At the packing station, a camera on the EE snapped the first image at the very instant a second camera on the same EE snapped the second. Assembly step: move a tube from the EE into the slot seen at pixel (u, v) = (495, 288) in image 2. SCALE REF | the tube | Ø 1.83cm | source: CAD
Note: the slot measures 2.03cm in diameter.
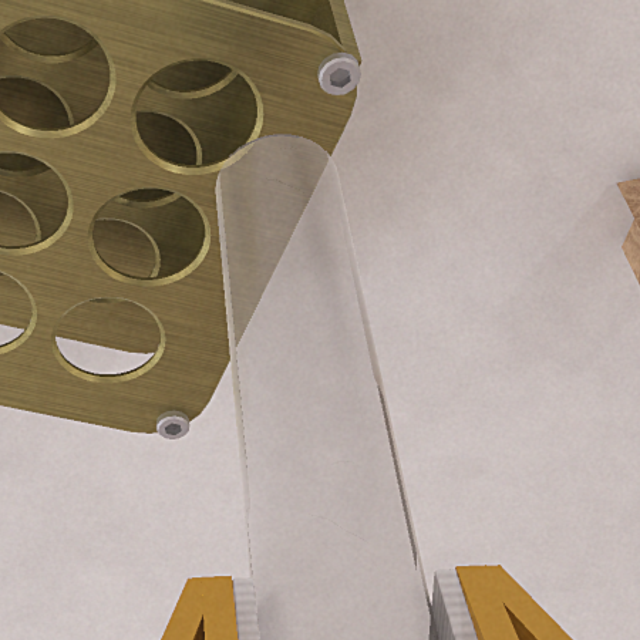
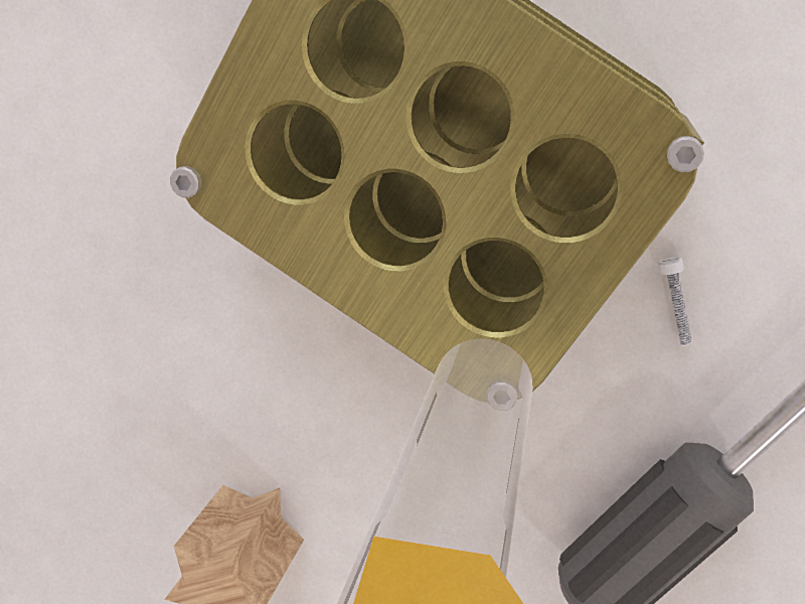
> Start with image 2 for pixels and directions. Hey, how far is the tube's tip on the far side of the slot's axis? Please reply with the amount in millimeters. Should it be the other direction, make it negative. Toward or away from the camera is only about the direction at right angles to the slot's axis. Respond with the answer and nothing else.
10.1
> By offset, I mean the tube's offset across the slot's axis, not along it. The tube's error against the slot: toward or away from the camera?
Away
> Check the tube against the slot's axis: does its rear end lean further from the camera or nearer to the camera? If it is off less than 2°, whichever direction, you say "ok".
ok
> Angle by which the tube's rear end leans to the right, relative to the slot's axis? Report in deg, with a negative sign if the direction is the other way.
1
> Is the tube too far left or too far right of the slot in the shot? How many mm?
Right, 4.4 mm
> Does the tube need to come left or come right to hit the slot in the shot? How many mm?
Left, 4.4 mm
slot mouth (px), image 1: (196, 118)
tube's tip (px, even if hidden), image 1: (276, 184)
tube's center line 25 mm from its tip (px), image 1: (292, 287)
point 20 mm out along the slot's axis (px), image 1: (204, 188)
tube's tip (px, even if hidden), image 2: (483, 382)
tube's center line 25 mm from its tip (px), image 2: (467, 440)
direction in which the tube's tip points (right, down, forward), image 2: [0.19, -0.29, 0.94]
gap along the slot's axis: 24.9 mm
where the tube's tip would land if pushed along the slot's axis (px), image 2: (499, 337)
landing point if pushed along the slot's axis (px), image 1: (260, 96)
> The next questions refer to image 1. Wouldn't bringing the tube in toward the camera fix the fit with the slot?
No
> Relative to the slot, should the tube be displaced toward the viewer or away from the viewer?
Away from the viewer
